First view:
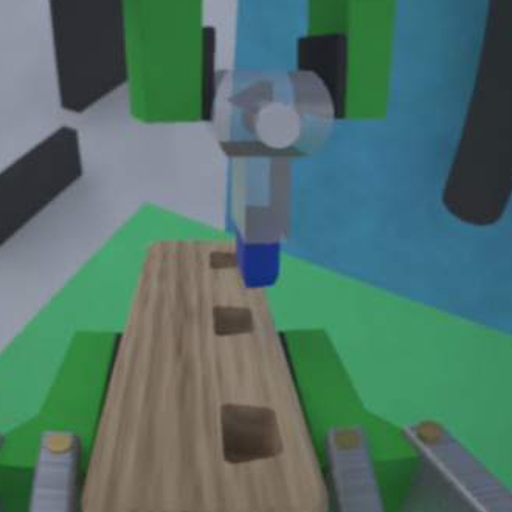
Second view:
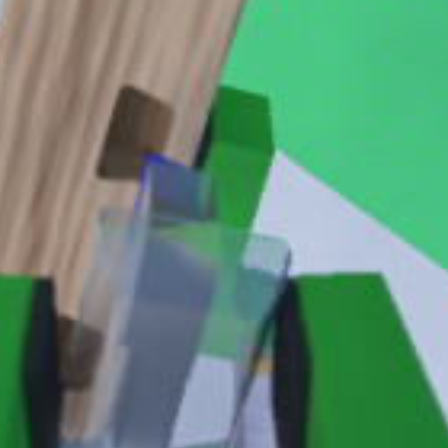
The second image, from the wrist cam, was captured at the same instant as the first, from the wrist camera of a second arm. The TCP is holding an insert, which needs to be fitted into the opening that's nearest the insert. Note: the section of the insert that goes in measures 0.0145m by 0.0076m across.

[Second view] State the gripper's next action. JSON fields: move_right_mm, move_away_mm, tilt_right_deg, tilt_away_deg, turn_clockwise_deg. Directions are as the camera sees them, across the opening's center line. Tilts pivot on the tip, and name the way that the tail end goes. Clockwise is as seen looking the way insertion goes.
{"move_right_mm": -4.0, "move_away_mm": -3.4, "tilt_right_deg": 1, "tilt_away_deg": -1, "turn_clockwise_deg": 3}
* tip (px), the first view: [257, 277]
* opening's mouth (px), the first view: [233, 319]
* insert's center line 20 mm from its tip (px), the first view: [258, 184]
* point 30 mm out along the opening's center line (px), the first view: [234, 186]
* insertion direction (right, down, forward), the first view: [-0.02, 0.97, 0.24]
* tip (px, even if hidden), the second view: [164, 194]
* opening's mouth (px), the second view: [136, 138]
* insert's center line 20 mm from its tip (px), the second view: [165, 273]
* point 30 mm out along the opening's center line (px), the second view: [134, 245]
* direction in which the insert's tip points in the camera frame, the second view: [-0.08, -0.36, 0.93]
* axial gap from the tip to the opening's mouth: 11 mm
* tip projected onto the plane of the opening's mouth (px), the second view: [163, 159]
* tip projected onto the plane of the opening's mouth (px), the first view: [255, 323]
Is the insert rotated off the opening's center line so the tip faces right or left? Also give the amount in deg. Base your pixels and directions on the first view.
0°
